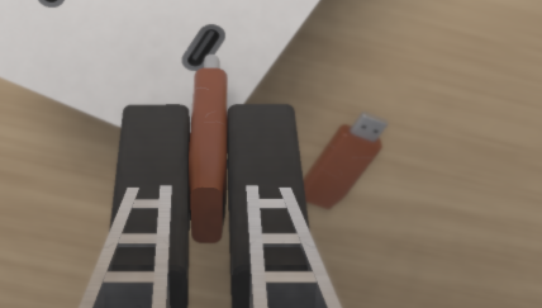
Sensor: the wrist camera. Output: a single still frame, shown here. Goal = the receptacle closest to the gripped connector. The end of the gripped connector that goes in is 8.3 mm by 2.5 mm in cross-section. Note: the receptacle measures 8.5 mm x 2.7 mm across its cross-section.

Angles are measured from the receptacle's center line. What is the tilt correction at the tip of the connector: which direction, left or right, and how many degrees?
Left, 2°
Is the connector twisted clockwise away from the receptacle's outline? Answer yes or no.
No
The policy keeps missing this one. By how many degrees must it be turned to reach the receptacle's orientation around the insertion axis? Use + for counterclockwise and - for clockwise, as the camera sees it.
-29°
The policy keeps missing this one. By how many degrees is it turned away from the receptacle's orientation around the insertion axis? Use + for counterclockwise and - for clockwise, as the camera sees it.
29°
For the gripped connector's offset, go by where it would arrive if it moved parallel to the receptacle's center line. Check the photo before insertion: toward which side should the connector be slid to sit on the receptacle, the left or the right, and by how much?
The left, 1 mm
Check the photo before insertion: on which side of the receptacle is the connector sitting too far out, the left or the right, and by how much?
The right, 1 mm
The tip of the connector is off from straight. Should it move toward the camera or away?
toward
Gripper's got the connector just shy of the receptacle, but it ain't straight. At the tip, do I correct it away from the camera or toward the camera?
Toward
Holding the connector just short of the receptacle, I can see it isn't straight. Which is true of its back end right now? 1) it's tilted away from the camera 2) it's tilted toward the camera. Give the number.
2
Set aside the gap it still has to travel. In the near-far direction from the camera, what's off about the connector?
It's too far from the camera.
